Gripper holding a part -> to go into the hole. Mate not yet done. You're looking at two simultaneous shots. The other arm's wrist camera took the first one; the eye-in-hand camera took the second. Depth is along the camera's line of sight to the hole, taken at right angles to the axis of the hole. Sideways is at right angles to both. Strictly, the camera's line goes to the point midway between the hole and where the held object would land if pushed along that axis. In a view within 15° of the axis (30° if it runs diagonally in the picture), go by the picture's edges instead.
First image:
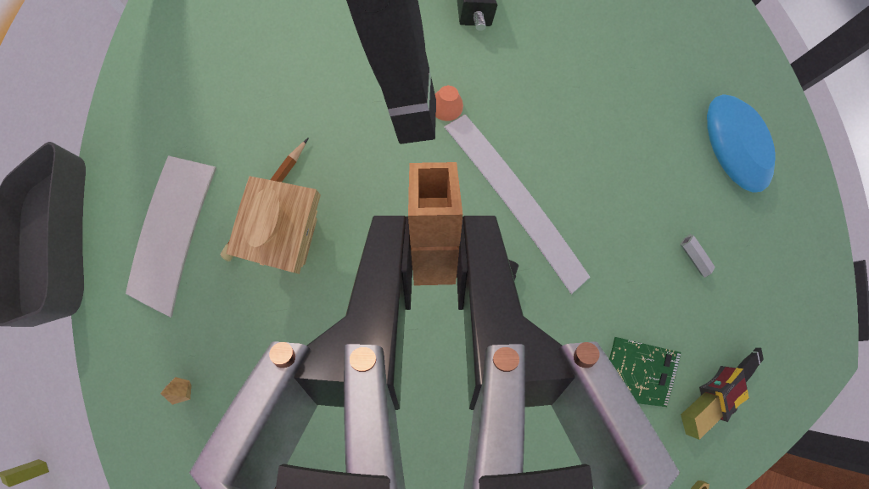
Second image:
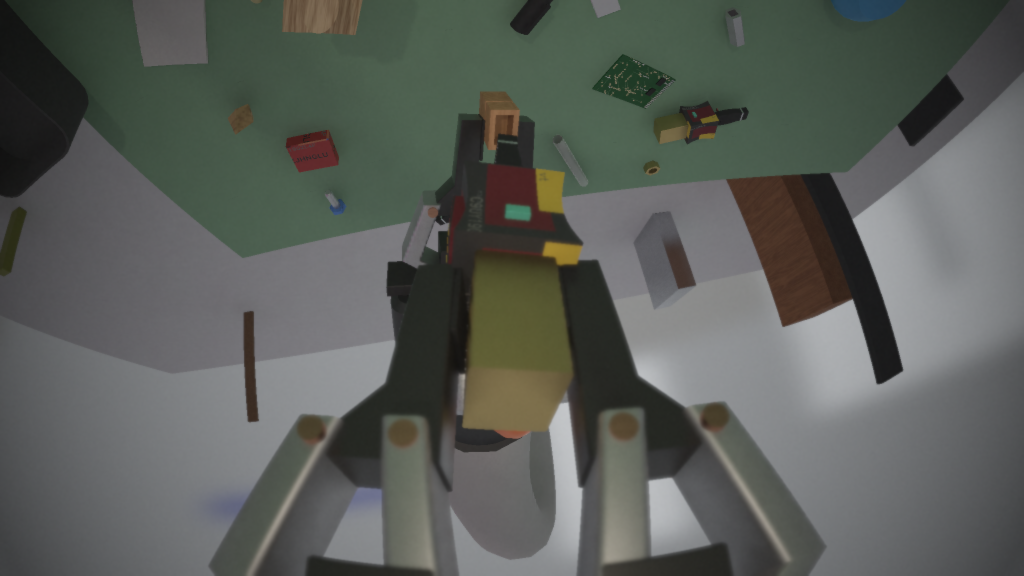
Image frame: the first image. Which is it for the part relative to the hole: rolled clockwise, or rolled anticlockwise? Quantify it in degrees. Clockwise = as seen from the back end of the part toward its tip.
clockwise, 3 degrees
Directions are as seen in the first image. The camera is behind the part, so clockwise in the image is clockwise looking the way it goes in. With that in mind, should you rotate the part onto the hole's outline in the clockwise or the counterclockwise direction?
Rotate it in the counterclockwise direction.
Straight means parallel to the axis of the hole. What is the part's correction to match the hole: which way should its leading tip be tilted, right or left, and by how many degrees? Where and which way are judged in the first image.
Left, 10 degrees
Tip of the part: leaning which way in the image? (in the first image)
Right
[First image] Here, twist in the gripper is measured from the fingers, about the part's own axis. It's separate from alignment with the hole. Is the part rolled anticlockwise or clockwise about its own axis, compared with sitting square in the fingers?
clockwise
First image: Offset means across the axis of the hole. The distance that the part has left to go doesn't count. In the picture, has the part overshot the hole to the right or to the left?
It has overshot to the left.
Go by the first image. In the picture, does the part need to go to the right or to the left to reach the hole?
It needs to go to the right.
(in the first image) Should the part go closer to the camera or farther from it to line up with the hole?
Farther
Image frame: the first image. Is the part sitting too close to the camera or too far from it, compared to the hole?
Too close
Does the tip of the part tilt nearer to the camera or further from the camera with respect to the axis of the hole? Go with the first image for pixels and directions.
further
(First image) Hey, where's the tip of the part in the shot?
(419, 122)
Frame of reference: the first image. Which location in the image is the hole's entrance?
(434, 186)
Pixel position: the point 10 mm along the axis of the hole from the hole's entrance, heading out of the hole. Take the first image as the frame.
(434, 151)
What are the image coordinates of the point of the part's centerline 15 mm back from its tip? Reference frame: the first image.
(400, 52)
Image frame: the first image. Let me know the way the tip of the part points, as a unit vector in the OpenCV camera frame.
[0.18, 0.55, 0.81]
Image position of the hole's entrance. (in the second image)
(503, 130)
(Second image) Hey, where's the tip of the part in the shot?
(505, 149)
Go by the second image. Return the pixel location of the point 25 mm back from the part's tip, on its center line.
(506, 183)
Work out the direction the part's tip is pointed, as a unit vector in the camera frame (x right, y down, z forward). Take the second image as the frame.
[-0.03, -0.70, 0.72]
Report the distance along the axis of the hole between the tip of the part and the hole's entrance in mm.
18 mm
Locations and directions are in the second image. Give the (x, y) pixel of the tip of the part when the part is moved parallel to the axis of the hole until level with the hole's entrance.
(496, 132)
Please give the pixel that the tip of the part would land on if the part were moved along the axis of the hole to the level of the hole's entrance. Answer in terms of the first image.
(421, 189)
